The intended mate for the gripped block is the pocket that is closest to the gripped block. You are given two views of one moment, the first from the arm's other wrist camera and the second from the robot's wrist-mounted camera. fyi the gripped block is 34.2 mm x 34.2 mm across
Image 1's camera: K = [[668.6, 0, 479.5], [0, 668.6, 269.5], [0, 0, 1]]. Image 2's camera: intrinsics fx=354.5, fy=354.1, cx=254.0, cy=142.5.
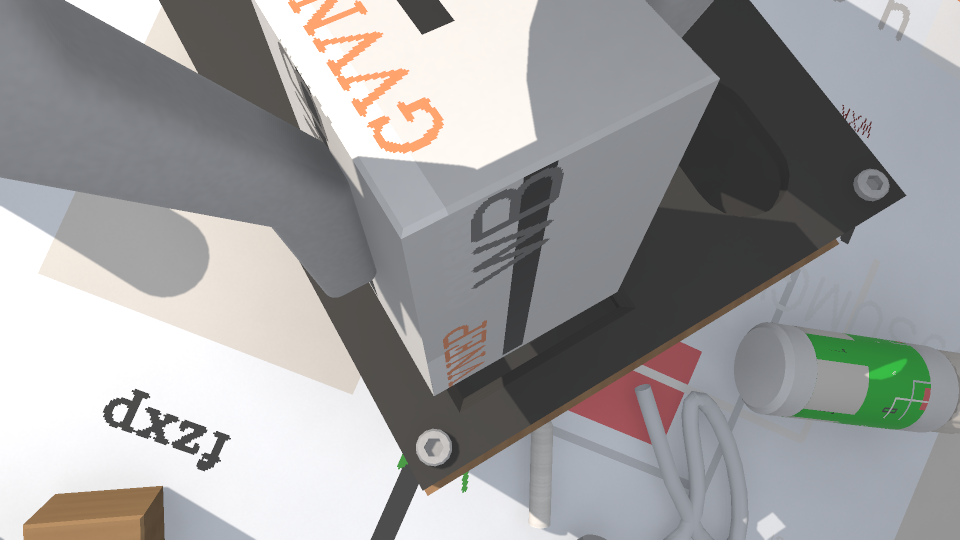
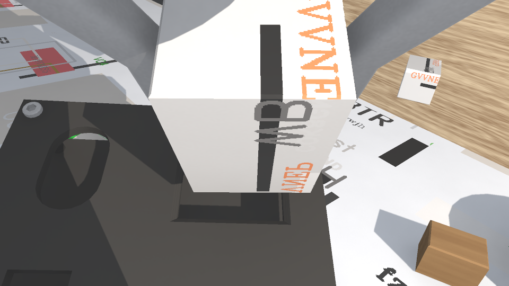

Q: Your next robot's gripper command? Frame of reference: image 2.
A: Tilt the gripped block's tail end 3.6° to the right and 9.1° away from the viewer, pivoting on its tip. Shift the gripped block 5.6 mm to the left and 0.7 mm toward the viewer. Then guide it straight in.

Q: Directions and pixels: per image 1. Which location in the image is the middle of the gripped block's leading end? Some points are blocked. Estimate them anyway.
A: (474, 259)

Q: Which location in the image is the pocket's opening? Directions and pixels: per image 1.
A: (496, 272)

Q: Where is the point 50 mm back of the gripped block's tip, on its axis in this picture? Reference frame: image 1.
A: (474, 38)

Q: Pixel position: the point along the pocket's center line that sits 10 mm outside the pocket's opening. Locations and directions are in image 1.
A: (499, 257)

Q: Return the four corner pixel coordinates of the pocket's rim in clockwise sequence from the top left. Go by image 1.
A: (373, 240), (526, 158), (621, 304), (463, 397)

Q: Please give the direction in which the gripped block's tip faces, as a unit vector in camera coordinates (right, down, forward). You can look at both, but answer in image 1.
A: [-0.01, 0.43, 0.90]

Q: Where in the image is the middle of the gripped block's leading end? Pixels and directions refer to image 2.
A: (252, 140)

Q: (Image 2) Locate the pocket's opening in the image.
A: (232, 170)

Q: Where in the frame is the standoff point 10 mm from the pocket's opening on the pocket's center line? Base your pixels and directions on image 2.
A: (233, 155)

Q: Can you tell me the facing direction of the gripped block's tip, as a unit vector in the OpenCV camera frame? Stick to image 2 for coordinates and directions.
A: [-0.01, 0.43, 0.90]

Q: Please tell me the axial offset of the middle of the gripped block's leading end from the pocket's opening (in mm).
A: 18.8 mm

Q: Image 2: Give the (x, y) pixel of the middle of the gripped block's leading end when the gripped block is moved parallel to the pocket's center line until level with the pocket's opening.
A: (248, 170)

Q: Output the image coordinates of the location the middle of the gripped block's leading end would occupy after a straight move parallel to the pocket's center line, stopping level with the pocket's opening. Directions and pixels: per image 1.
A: (472, 287)
